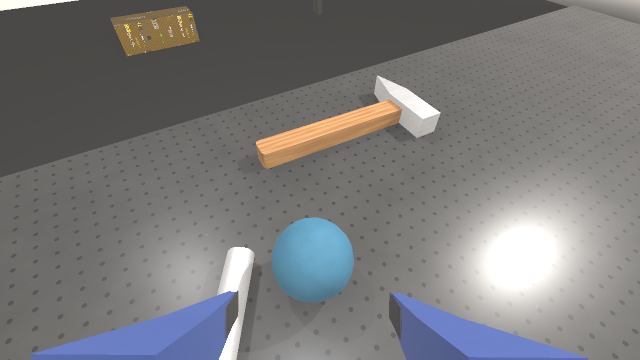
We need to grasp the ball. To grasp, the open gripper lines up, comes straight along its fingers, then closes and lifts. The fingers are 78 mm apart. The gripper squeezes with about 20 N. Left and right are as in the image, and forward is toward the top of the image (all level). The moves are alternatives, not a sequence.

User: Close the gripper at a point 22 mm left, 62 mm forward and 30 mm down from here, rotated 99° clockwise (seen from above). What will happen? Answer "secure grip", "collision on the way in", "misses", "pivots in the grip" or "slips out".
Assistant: misses

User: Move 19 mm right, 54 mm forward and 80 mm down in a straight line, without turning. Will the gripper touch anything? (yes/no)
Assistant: yes

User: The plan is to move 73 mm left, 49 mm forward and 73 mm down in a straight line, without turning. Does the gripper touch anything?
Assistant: Yes.

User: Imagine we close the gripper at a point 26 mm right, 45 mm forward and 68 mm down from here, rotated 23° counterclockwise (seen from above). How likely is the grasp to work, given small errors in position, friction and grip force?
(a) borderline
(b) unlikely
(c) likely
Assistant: b
